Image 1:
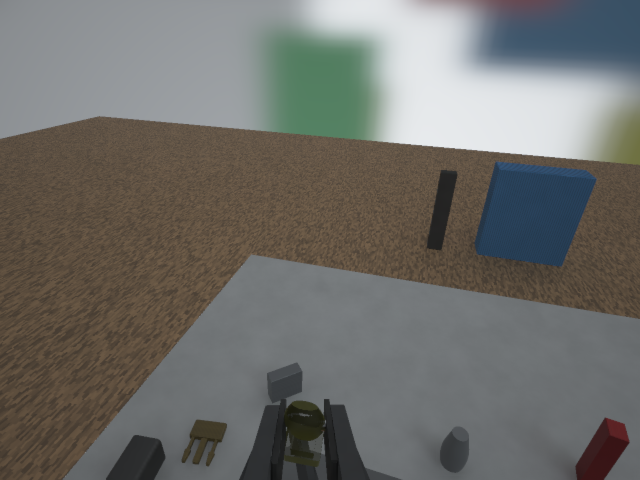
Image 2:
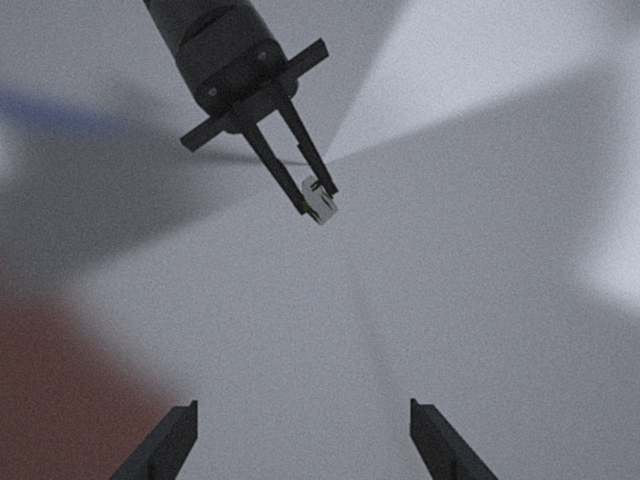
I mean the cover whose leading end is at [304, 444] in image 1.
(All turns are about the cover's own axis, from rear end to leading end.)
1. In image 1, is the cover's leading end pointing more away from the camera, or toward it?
away
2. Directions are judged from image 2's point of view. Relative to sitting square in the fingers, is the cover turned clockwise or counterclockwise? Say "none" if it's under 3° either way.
counterclockwise
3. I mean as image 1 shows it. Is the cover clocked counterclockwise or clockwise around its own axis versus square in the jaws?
clockwise
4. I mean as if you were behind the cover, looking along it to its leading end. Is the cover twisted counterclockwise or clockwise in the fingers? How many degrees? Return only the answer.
10° clockwise
